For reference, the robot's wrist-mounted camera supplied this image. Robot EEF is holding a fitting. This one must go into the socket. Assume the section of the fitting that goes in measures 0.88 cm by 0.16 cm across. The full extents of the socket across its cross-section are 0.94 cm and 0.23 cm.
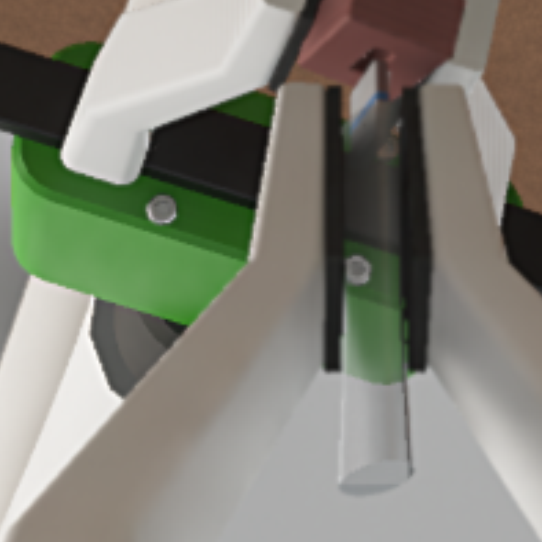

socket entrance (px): [371, 62]
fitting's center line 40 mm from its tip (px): [374, 440]
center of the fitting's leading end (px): [369, 77]
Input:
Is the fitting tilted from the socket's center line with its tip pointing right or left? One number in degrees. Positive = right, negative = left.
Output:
-14
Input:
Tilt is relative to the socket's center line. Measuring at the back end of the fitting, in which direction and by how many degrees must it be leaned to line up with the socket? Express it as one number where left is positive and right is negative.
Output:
+14°
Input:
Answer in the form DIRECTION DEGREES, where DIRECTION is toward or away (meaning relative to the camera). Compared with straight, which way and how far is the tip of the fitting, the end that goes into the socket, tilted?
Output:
away 10
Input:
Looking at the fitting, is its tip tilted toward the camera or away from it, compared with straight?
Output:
away
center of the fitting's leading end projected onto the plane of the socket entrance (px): [373, 63]
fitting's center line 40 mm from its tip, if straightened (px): [271, 439]
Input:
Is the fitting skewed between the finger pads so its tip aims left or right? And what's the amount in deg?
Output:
0 degrees
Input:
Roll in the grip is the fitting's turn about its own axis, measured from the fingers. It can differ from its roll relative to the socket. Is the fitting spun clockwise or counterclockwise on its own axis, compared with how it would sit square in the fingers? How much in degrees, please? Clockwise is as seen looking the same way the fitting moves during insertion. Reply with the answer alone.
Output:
clockwise, 18 degrees
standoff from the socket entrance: 1.9 mm
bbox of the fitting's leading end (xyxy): [351, 59, 388, 95]
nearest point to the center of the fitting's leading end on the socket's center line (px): [367, 77]
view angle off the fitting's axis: 60 degrees
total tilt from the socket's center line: 17 degrees
